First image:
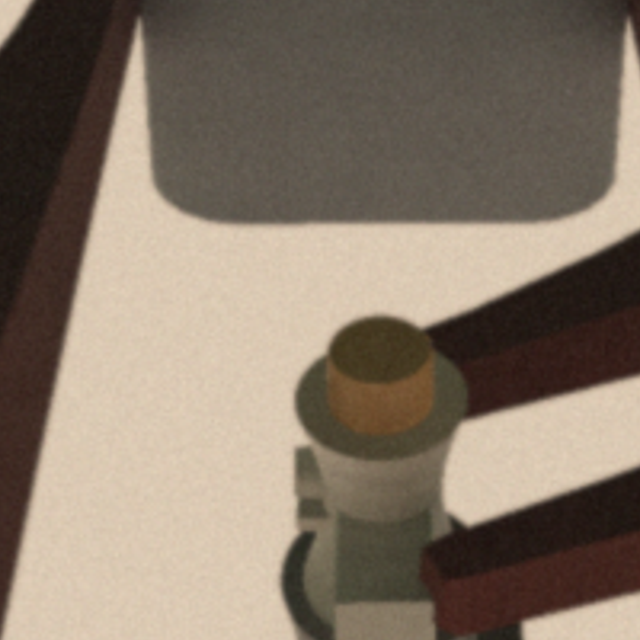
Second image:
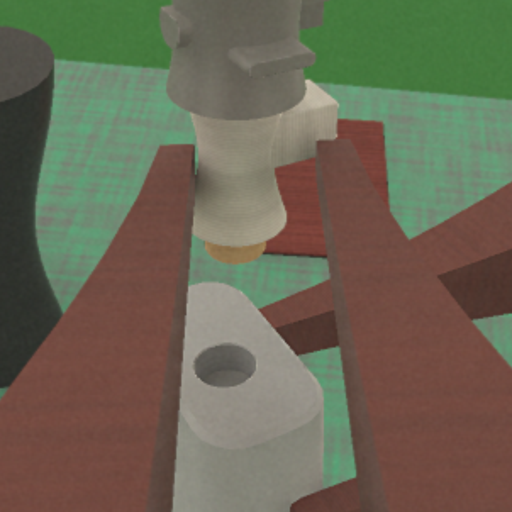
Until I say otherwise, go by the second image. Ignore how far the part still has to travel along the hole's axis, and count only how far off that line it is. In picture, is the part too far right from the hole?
Yes
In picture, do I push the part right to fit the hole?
No
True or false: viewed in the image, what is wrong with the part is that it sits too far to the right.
True
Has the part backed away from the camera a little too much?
Yes
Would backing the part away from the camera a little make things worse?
Yes
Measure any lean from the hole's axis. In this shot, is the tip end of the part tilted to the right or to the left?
It's tilted to the left.
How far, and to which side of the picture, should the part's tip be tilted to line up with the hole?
2.4° to the right
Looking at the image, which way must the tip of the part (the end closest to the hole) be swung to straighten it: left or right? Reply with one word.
right
